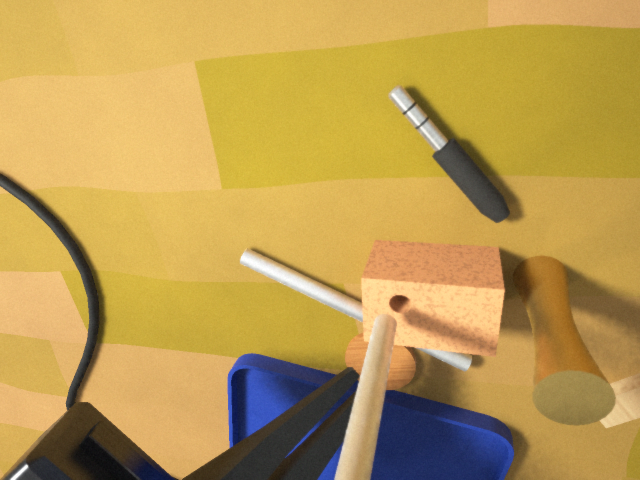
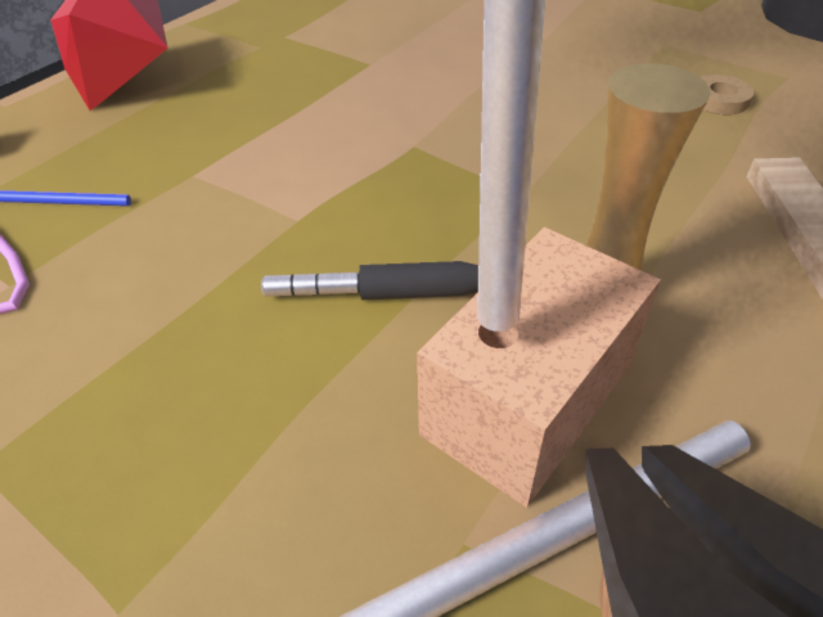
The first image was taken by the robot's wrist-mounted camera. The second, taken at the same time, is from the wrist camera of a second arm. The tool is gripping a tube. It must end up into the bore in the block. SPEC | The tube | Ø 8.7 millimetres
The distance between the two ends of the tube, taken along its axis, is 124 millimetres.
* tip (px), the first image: (385, 323)
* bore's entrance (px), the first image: (400, 304)
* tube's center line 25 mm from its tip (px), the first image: (376, 364)
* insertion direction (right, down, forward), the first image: [0.27, -0.46, 0.85]
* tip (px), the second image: (498, 316)
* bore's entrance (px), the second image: (498, 333)
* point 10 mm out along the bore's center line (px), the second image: (501, 302)
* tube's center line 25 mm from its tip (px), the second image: (503, 219)
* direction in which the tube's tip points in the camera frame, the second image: [0.05, 0.72, 0.69]
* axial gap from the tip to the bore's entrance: 10.8 mm
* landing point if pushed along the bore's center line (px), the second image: (494, 349)
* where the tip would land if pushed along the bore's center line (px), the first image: (389, 307)

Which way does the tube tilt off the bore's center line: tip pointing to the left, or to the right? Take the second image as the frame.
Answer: right

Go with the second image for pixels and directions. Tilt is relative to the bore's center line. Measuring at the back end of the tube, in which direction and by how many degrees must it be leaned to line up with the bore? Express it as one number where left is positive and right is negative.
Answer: -2.4°

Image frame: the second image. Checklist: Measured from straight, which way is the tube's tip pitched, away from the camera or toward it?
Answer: The tip is pitched 2.9° toward the camera.

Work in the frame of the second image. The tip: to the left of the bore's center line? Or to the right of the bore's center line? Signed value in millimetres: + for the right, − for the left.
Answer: -0.3

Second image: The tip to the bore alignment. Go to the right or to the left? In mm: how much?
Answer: 0.3 mm right

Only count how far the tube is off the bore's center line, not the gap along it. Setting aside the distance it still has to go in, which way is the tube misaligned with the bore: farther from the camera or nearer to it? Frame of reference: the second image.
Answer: Nearer

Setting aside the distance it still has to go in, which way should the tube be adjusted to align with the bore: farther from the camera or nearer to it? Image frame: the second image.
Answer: Farther
